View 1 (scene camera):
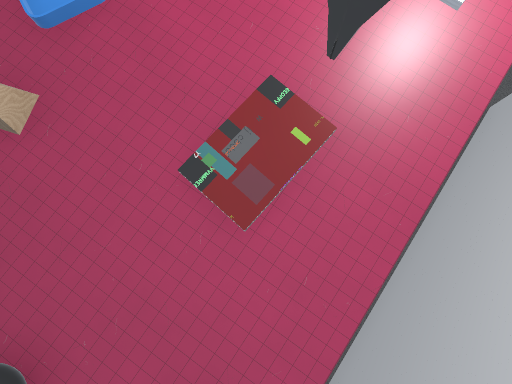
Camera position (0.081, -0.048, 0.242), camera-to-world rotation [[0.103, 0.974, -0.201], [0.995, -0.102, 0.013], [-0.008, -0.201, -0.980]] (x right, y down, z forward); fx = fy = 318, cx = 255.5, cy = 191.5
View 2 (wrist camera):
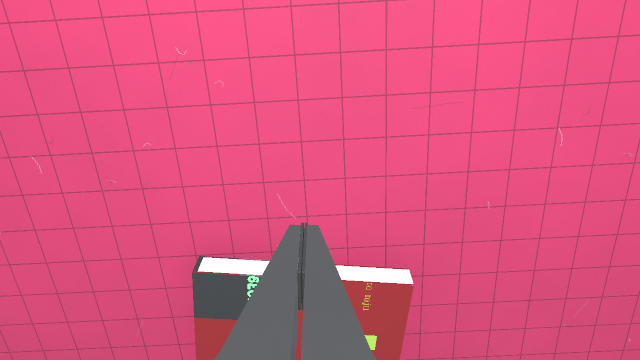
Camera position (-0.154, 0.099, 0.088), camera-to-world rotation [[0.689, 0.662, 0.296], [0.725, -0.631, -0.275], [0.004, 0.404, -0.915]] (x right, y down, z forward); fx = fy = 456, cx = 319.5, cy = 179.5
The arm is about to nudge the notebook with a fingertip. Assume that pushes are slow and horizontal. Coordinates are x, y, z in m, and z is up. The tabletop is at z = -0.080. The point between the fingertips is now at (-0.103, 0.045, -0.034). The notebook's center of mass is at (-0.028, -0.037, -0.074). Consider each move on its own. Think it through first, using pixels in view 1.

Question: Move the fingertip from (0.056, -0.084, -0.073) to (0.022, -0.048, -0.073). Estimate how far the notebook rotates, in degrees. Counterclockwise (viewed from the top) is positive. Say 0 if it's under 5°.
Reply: Center of mass: (258, 150)
Path: (219, 235) to (252, 198)
Looking along the push, its line passes 0.029 m right of the center of mass.
Pushing on the right turns it counterclockwise.
Answer: 9

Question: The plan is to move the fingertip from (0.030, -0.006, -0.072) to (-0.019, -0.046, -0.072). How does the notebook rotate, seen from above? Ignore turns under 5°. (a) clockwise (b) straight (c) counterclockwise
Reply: Center of mass: (258, 150)
Path: (294, 201) to (250, 158)
Looking along the push, its line passes 0.012 m left of the center of mass.
Pushing on the left turns it clockwise.
Answer: a

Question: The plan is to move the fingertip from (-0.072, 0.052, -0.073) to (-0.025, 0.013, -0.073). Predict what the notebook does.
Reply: Center of mass: (258, 150)
Path: (336, 102) to (306, 148)
Looking along the push, its line passes 0.040 m left of the center of mass.
Pushing on the left turns it clockwise.
Answer: It slides, and turns clockwise by about 15° (seen from above).
